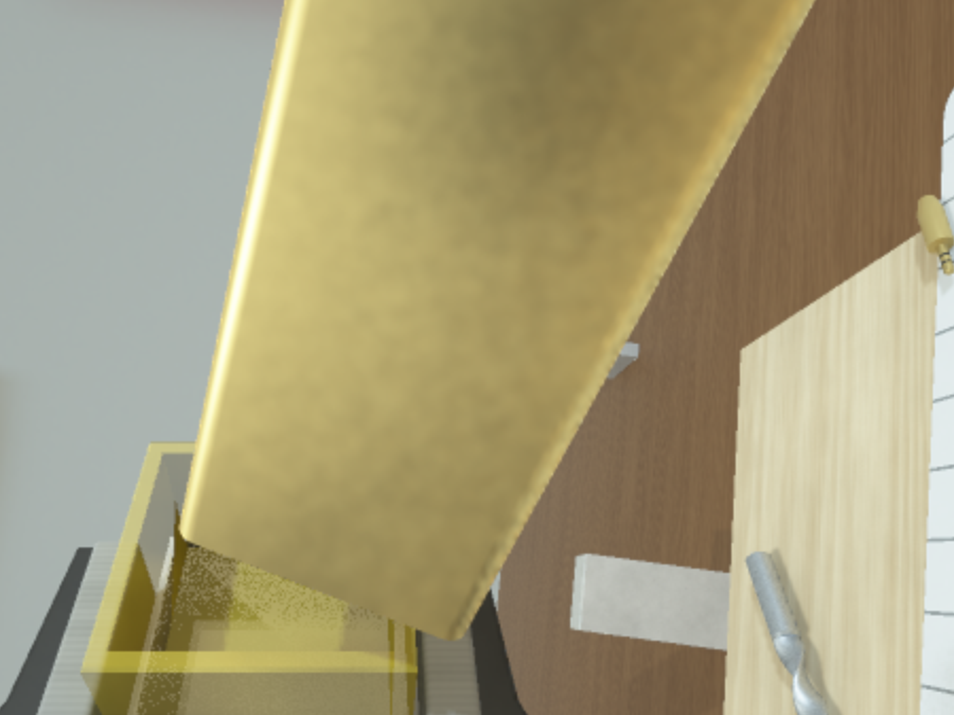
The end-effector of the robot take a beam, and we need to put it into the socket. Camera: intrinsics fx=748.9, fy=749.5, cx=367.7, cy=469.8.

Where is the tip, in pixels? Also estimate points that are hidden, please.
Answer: (352, 503)

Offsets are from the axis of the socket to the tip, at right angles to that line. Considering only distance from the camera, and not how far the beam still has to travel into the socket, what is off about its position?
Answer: It is too close to the camera

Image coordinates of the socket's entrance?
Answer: (264, 539)

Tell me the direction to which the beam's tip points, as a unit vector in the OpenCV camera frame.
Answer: [-0.29, 0.78, 0.56]

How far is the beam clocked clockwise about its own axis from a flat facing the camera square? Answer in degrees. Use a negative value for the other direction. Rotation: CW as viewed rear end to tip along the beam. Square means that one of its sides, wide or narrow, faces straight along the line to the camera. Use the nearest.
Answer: 1

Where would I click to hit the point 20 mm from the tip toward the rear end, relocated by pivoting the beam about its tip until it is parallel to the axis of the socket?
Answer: (349, 359)

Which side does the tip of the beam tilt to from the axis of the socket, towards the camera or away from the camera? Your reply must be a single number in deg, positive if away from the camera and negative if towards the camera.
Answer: -7

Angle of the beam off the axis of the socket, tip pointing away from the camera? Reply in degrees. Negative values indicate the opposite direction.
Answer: -7

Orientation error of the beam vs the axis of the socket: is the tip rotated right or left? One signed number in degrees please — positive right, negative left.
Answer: -18

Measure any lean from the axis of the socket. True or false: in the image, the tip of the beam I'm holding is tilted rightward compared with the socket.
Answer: False

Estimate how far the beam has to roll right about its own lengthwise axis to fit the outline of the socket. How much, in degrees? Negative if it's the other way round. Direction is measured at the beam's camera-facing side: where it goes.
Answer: 14

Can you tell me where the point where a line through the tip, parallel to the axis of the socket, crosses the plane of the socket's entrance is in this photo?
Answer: (353, 544)

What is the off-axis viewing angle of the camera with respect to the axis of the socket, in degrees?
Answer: 40
